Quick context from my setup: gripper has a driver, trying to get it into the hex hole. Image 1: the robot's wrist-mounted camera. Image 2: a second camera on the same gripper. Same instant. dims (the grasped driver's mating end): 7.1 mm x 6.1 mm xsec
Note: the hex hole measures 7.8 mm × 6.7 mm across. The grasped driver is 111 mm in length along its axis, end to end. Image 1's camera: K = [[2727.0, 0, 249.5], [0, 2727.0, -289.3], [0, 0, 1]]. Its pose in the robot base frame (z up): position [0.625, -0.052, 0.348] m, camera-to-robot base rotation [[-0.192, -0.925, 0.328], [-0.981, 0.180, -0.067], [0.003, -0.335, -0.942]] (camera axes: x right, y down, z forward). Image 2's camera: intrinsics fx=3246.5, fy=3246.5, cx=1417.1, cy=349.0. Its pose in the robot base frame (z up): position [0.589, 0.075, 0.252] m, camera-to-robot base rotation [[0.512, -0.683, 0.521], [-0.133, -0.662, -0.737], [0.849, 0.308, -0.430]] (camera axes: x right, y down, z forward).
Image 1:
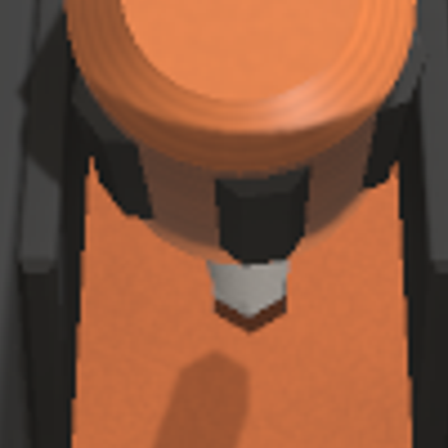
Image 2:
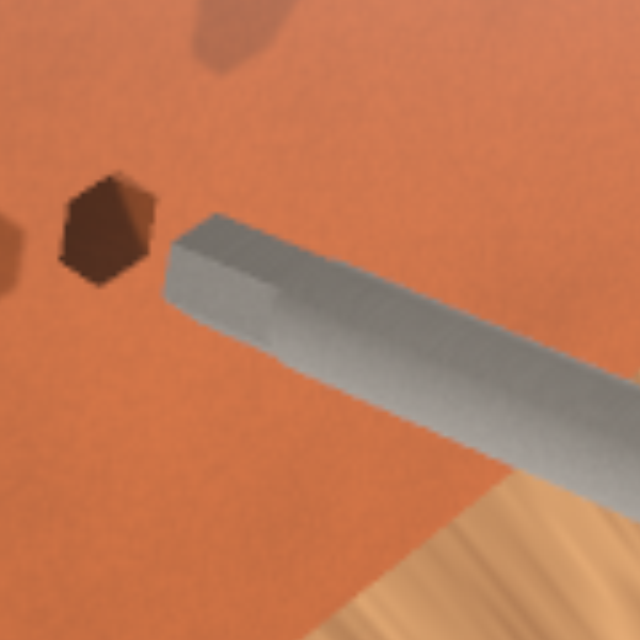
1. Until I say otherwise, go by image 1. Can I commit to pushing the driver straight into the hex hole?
Yes. It's lined up and straight, so push it straight in.

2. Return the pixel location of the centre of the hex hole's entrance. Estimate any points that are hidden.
[250, 291]

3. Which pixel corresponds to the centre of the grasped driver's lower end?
[248, 277]

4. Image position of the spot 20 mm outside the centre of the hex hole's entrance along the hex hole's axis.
[250, 260]

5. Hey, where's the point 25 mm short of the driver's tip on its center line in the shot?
[247, 235]

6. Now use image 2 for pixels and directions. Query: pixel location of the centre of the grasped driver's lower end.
[202, 265]

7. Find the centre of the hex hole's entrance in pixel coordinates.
[108, 228]

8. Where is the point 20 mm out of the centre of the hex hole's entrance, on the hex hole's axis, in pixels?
[335, 326]

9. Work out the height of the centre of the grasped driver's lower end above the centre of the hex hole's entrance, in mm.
8

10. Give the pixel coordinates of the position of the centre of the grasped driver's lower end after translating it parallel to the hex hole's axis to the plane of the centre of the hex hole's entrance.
[109, 225]

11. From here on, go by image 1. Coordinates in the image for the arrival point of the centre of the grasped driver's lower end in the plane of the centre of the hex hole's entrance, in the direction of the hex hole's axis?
[248, 290]
